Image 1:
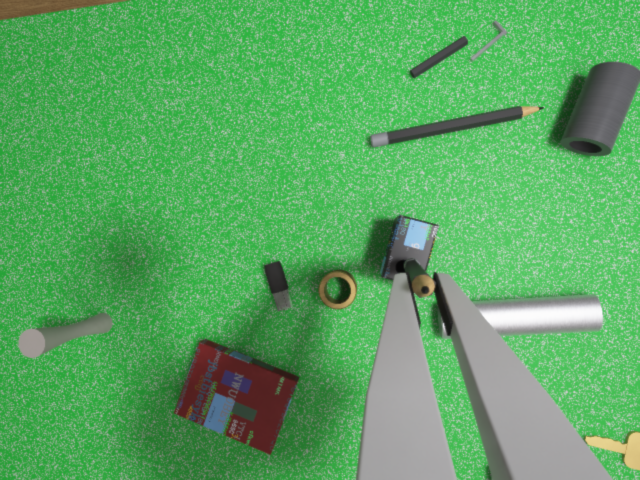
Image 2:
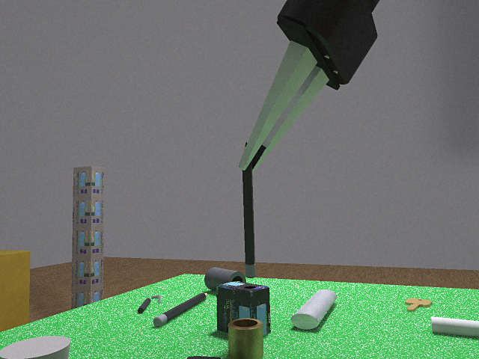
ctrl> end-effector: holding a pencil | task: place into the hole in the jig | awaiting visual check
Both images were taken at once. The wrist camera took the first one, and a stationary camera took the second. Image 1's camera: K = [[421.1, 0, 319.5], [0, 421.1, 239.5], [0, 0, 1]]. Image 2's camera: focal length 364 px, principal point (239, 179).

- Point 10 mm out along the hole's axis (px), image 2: (250, 276)
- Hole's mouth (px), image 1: (403, 267)
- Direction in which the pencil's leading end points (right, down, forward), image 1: [0.18, -0.01, 0.98]
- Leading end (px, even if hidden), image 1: (411, 265)
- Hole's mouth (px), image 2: (250, 287)
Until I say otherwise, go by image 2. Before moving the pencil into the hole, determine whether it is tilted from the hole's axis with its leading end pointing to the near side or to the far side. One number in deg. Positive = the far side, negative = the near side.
5
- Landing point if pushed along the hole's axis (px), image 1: (410, 265)
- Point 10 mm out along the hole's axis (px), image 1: (404, 268)
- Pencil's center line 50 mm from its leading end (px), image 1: (415, 271)
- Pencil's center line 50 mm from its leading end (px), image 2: (249, 227)
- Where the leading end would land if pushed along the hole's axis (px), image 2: (250, 286)
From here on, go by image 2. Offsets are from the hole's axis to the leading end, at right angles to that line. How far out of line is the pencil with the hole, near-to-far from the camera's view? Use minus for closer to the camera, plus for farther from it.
+5.1 mm
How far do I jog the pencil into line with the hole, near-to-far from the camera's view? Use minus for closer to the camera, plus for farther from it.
-5.1 mm
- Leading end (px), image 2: (250, 277)
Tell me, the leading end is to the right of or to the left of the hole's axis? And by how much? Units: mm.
Right, 0.6 mm
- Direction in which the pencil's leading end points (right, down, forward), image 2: [0.03, 1.00, -0.01]
